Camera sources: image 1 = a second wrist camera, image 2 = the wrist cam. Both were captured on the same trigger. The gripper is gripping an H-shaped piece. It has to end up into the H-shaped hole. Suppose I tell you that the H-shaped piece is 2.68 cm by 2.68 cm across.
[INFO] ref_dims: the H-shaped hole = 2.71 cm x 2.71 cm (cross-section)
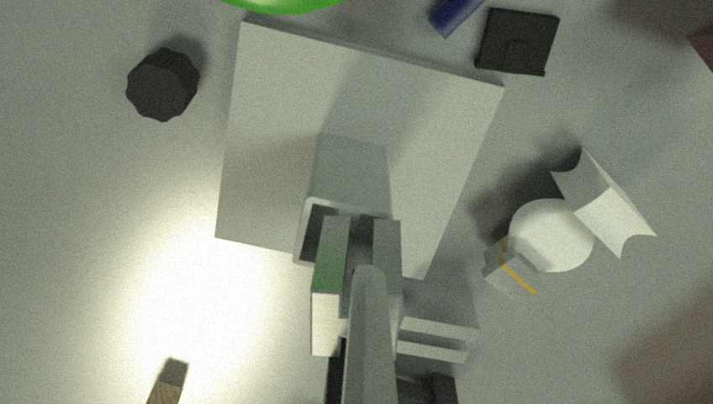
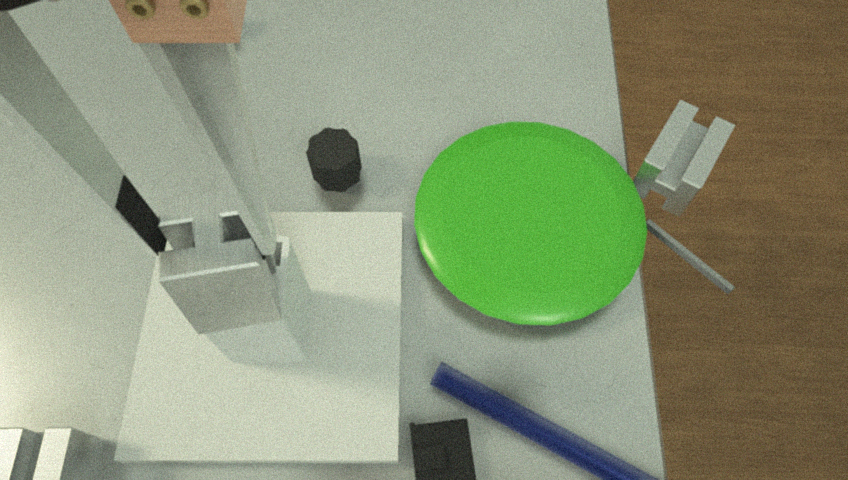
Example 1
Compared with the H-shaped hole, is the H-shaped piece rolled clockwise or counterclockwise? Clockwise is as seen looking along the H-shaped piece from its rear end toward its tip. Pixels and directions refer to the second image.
Counterclockwise
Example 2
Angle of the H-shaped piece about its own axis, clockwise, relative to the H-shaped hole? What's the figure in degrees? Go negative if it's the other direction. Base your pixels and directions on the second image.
-12
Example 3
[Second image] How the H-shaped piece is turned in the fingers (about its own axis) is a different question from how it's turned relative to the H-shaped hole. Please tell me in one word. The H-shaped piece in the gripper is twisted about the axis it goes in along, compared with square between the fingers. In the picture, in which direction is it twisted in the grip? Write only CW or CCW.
CCW
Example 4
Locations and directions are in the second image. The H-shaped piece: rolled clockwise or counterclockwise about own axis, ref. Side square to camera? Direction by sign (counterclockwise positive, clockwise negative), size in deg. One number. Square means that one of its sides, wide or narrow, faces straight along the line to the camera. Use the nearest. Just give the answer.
-20
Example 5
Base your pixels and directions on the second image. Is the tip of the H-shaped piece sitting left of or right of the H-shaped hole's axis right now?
Right
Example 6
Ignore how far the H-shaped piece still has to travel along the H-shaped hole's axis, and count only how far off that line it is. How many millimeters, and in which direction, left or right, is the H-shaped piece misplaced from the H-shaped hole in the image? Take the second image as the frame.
1 mm, right
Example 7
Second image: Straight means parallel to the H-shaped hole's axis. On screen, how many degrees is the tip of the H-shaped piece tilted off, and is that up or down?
3°, down
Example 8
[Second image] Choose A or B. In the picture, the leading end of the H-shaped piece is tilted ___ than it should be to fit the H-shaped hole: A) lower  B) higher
A
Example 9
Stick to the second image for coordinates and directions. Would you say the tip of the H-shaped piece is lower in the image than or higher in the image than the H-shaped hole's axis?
Lower
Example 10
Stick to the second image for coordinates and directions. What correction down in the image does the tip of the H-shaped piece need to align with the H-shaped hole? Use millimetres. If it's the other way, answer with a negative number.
-7
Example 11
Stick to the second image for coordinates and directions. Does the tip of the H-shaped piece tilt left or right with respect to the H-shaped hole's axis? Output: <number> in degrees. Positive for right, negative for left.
-2
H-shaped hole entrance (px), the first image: [341, 239]
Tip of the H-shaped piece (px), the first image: [360, 247]
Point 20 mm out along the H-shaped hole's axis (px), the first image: [338, 276]
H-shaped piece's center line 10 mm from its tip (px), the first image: [359, 264]
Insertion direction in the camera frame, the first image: [0.02, -0.56, 0.83]
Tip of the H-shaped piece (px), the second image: [238, 291]
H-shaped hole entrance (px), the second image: [239, 276]
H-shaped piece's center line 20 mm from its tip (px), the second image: [224, 264]
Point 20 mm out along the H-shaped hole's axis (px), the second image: [223, 252]
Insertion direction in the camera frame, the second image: [0.00, 0.45, 0.89]
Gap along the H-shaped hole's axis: 4 mm
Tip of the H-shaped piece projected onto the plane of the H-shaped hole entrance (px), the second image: [241, 295]
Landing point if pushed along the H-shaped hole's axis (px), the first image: [360, 240]
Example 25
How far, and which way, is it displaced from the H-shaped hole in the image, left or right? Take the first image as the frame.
7 mm right
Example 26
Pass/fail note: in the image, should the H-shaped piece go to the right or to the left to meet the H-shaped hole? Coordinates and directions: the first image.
To the left
